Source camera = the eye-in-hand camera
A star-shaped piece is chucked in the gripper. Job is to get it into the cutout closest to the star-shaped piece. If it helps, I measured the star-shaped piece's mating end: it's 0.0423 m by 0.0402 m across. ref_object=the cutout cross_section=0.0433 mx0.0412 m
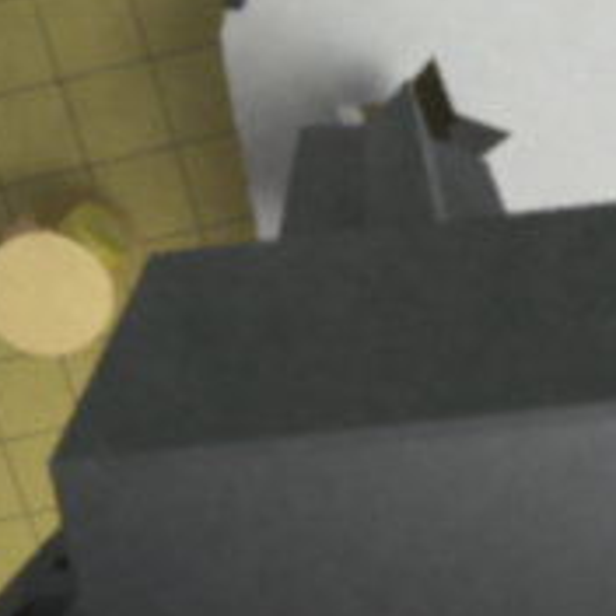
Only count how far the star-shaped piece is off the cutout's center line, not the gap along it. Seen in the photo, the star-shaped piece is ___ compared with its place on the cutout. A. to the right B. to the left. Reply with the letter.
B
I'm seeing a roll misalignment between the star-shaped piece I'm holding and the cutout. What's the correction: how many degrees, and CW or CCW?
2° CCW
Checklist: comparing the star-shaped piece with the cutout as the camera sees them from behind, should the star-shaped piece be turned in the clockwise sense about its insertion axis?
No
